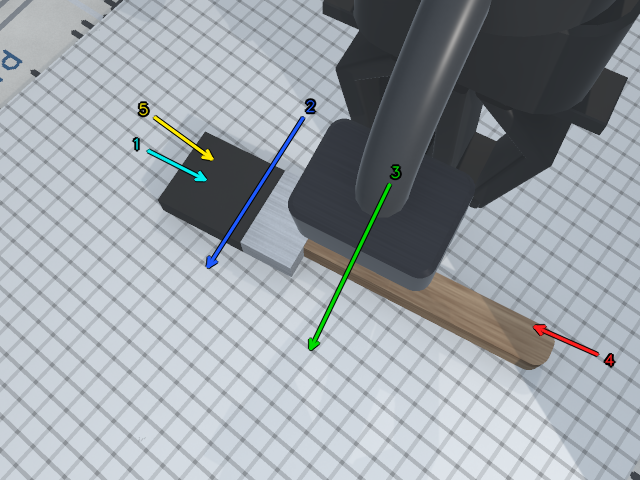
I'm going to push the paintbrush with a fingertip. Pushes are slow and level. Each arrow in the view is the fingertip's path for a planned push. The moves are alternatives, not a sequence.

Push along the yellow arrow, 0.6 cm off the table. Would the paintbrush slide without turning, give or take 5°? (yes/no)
yes

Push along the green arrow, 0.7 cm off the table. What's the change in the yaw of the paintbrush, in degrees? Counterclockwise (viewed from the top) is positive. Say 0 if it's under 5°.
-41
